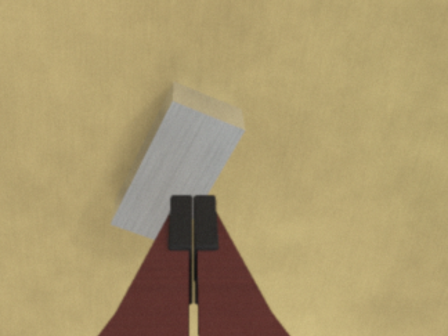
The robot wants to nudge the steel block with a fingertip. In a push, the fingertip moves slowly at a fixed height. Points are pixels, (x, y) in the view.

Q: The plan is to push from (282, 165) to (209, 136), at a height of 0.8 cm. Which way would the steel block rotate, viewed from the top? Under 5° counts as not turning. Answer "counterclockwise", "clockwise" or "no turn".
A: counterclockwise
